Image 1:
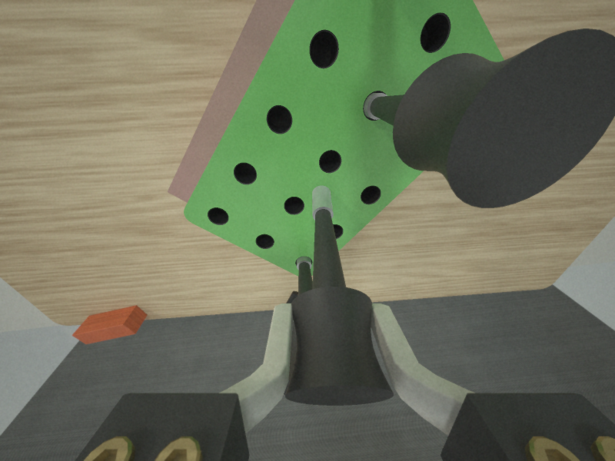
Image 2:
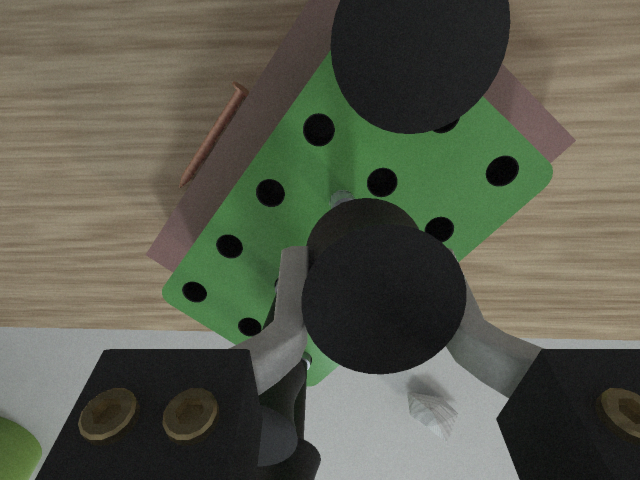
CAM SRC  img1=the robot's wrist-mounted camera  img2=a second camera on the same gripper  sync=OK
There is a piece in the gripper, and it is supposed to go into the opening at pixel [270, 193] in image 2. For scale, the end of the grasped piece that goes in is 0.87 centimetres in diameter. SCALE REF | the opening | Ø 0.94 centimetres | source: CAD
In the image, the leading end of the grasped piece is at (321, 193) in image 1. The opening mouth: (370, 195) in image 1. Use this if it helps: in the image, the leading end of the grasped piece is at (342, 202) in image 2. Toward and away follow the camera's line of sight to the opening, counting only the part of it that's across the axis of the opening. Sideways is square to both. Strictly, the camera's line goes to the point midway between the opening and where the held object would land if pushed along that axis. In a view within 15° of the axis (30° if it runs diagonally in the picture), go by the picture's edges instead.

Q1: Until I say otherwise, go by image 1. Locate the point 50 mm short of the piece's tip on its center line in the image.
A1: (328, 284)

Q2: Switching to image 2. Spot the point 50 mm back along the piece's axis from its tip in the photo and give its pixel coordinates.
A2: (359, 245)

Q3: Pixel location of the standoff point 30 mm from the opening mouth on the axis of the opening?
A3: (250, 228)

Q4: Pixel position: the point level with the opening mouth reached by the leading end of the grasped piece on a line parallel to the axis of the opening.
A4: (342, 201)

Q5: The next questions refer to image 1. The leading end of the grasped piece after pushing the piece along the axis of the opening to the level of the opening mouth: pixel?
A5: (320, 192)

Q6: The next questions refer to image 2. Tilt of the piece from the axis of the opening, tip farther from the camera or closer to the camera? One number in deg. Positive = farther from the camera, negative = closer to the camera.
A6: +10.4

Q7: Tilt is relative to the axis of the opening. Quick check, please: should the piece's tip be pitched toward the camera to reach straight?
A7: Yes

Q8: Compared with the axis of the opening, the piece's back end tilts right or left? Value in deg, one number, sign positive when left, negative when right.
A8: -1.4

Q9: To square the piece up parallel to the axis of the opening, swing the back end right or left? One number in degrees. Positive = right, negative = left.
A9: -1.4

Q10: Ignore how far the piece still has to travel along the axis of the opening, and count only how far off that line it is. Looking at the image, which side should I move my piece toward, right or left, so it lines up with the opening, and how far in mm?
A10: Left, 24.6 mm

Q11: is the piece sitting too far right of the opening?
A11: yes

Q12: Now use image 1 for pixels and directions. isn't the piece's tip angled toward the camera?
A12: yes
